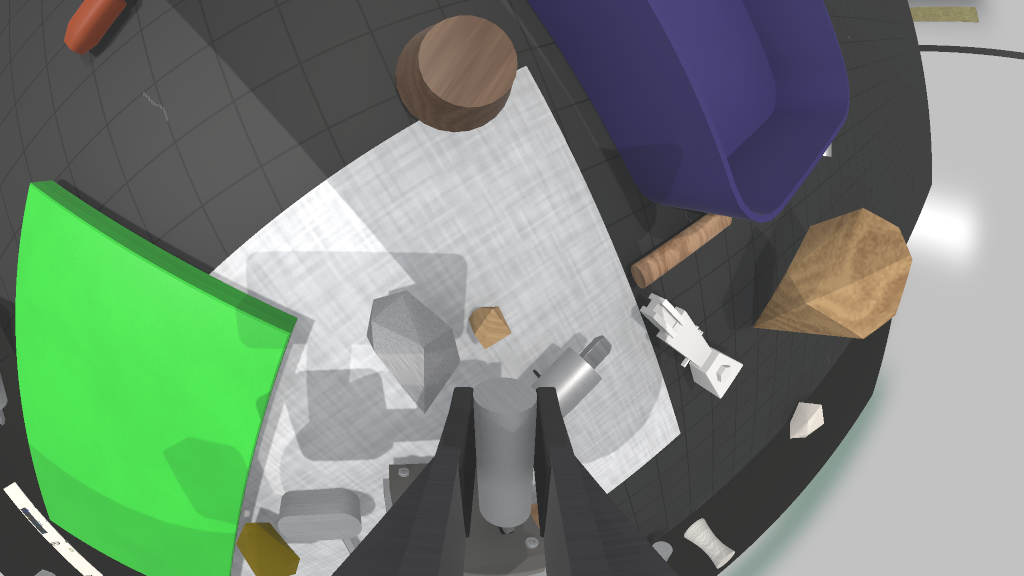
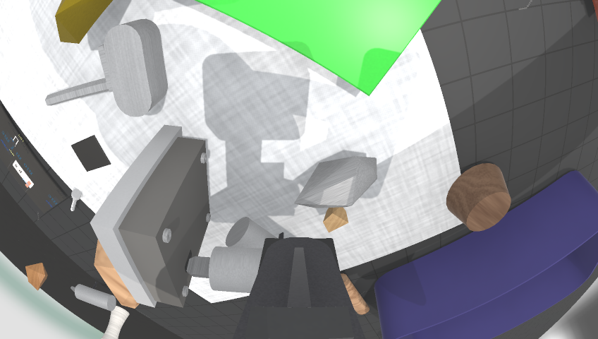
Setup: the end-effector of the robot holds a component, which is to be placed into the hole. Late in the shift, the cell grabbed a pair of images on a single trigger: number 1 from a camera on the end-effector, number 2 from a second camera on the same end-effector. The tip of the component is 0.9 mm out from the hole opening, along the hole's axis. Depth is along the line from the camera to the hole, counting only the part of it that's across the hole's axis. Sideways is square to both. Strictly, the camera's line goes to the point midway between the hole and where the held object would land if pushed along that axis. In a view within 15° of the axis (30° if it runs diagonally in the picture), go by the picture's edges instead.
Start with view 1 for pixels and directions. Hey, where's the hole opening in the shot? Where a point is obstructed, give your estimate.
(503, 523)
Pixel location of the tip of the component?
(504, 527)
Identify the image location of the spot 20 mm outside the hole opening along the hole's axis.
(512, 486)
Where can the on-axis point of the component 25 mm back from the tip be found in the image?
(504, 480)
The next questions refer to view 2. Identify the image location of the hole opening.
(188, 261)
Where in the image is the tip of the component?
(188, 265)
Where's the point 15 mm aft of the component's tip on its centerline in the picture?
(222, 268)
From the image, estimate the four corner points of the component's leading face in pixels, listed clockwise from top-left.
(189, 258), (190, 261), (188, 273), (186, 270)
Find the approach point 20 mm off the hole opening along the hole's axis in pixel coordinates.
(234, 269)
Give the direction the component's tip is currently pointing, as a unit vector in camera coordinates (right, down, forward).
[-1.00, 0.00, 0.00]
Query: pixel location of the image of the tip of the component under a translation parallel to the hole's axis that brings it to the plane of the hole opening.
(186, 265)
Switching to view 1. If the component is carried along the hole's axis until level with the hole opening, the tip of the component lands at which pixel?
(504, 529)
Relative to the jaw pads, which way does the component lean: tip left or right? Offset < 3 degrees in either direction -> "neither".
neither
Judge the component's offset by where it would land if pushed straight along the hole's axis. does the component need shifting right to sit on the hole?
no
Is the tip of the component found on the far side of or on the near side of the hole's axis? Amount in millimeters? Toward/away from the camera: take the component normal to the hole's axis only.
2.5 mm to the near side
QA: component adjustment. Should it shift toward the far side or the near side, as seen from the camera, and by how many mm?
Far side, 2.5 mm
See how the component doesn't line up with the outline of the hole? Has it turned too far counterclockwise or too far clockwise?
counterclockwise
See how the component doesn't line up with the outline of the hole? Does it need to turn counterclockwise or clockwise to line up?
clockwise
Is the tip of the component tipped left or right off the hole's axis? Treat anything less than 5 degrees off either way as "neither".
right
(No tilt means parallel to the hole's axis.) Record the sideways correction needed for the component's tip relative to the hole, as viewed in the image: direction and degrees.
Left, 8°
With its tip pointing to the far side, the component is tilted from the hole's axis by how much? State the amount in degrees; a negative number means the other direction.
4
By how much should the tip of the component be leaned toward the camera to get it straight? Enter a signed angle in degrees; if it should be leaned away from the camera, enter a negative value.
4°
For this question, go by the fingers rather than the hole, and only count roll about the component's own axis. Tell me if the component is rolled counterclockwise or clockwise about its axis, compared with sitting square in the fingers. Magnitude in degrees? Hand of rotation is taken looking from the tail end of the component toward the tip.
27 degrees counterclockwise
